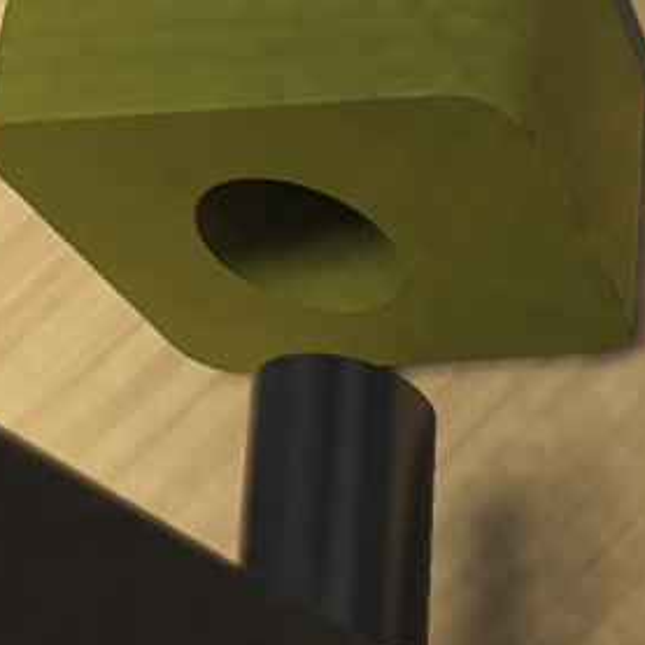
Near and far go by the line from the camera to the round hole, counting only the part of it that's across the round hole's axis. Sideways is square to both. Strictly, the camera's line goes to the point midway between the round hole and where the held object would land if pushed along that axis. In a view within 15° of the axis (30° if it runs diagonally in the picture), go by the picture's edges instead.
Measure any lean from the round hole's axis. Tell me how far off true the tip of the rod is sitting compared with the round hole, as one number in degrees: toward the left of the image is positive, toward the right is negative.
3°

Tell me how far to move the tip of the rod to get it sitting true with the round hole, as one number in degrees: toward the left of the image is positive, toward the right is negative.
-3°

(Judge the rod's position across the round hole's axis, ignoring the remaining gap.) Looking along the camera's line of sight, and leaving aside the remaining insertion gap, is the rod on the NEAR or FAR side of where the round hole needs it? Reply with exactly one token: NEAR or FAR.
NEAR

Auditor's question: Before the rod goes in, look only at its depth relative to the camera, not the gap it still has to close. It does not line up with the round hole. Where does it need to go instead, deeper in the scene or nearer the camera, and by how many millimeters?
Deeper in the scene, 12.4 mm

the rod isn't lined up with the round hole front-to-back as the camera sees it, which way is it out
forward, toward the camera

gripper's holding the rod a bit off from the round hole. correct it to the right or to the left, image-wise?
to the left

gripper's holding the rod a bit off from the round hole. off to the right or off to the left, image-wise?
to the right

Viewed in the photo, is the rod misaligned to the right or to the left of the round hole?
Right
